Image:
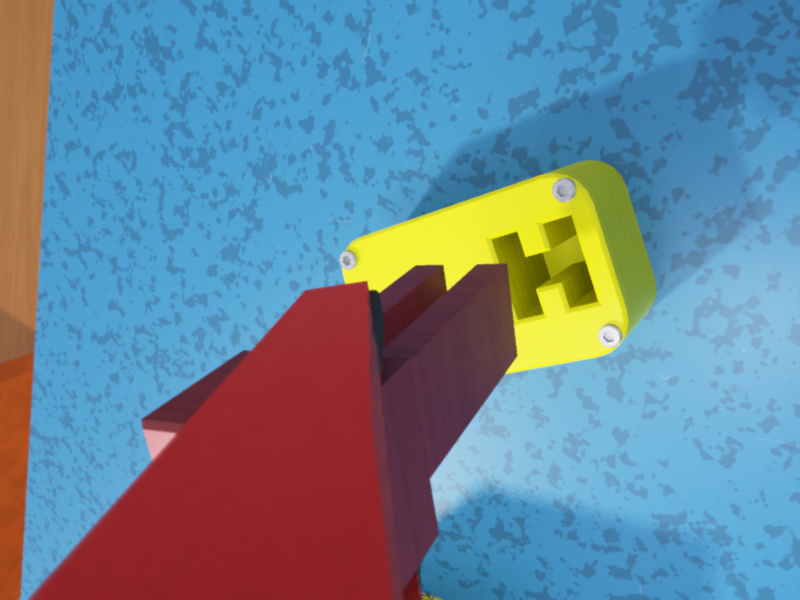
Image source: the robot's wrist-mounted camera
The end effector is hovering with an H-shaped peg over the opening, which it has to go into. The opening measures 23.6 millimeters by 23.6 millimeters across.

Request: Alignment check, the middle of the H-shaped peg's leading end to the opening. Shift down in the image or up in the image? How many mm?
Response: 3.2 mm up

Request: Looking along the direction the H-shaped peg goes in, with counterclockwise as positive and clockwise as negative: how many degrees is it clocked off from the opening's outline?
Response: -15°

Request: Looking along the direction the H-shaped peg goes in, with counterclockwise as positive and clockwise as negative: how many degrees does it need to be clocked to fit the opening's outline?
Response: 15°

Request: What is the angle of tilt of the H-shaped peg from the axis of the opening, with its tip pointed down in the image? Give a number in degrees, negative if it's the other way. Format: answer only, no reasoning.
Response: -5

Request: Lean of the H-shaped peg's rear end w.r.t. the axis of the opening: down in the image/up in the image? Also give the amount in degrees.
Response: 5° down

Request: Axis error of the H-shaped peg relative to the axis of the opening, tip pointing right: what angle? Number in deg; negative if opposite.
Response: -5

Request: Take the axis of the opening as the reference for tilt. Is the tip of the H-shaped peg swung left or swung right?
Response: It's swung left.
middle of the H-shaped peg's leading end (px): [466, 310]
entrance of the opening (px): [542, 270]
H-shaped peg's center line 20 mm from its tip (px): [432, 344]
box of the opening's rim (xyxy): [492, 217, 594, 319]
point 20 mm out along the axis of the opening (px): [513, 289]
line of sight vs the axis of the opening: 24°
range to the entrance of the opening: 19.8 cm
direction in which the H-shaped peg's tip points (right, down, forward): [0.43, -0.35, 0.83]
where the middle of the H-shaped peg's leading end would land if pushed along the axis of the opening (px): [517, 278]
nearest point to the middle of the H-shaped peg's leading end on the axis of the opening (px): [493, 301]
